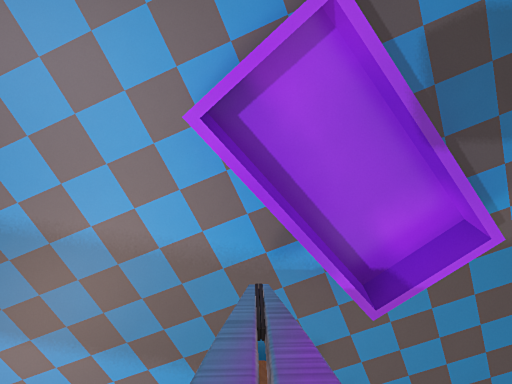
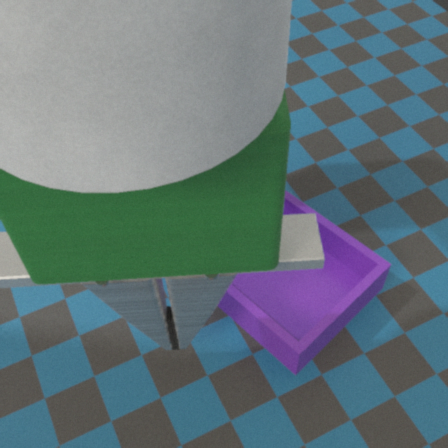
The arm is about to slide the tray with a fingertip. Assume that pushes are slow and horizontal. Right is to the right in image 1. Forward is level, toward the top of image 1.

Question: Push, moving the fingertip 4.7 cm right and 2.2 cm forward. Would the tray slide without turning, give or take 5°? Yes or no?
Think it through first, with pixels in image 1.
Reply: The push goes from (258, 289) to (372, 244).
In image 1, it goes mostly right.
The center of mass is at (347, 172). Projected to the push's height, it's at (352, 177).
The push's line passes below the center of mass.
Pushing right, below the center of mass, turns it counterclockwise.
Answer: No

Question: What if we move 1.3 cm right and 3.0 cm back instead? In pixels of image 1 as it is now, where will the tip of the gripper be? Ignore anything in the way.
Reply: (286, 340)

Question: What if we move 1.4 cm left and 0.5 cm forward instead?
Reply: (226, 279)
